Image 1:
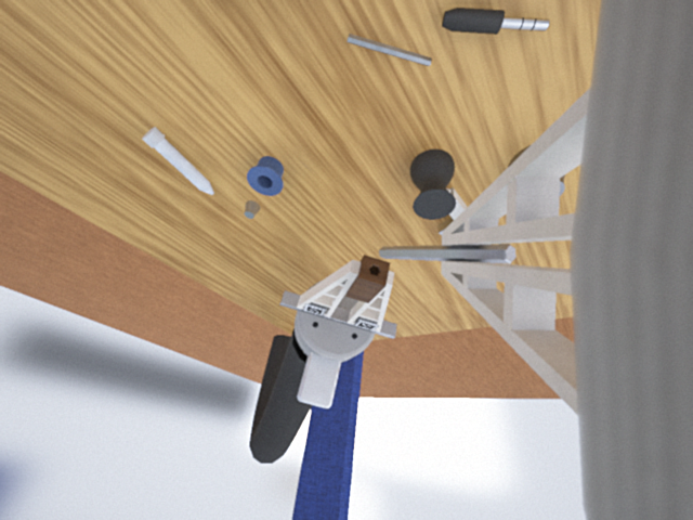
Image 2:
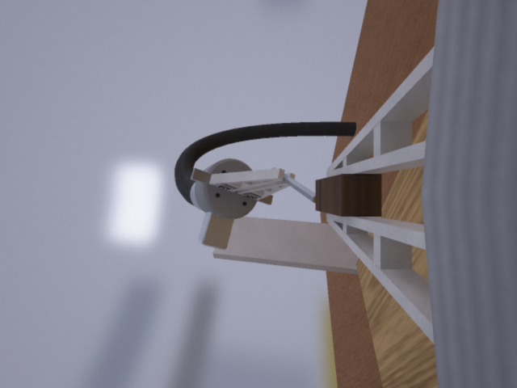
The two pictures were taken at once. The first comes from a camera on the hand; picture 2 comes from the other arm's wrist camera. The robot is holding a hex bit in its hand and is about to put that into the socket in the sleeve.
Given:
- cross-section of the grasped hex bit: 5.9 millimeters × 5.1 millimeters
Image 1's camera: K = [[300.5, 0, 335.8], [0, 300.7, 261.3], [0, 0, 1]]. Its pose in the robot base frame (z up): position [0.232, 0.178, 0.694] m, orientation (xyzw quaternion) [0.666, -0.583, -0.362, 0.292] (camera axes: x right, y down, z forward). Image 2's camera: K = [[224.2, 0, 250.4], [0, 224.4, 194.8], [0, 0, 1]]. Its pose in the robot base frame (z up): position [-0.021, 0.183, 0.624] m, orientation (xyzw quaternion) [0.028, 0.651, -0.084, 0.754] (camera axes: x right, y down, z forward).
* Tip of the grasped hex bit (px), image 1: (383, 252)
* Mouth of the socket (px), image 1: (374, 270)
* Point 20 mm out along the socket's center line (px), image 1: (387, 254)
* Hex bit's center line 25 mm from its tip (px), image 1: (419, 252)
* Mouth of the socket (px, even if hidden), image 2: (329, 195)
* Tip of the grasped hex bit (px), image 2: (316, 199)
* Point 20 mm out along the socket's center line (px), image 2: (317, 195)
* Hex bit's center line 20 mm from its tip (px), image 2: (299, 187)
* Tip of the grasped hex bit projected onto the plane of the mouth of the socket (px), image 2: (328, 200)
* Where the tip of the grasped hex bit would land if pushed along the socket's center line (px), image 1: (370, 269)
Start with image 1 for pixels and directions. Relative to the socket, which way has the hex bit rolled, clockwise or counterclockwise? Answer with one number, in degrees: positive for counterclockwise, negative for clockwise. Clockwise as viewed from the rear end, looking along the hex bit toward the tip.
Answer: -2
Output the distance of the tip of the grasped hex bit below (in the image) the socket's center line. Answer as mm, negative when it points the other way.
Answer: -0.2
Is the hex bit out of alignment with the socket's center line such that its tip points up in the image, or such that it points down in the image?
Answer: Up
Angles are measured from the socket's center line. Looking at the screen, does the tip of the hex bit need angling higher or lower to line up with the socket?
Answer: Lower
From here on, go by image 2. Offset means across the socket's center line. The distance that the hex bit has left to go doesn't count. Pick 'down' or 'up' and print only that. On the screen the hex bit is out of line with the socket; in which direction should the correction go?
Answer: up
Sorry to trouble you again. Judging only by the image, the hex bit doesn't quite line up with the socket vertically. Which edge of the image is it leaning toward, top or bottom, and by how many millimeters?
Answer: Bottom, 2.4 mm
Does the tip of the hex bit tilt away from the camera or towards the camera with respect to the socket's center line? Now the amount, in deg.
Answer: 21 degrees away
